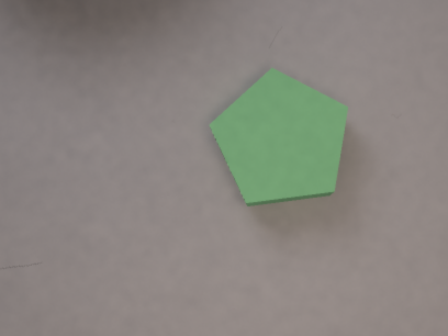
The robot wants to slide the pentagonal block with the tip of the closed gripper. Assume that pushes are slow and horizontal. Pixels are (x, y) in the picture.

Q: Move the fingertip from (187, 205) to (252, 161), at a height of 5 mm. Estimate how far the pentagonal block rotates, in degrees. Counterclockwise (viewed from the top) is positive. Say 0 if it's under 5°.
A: 0
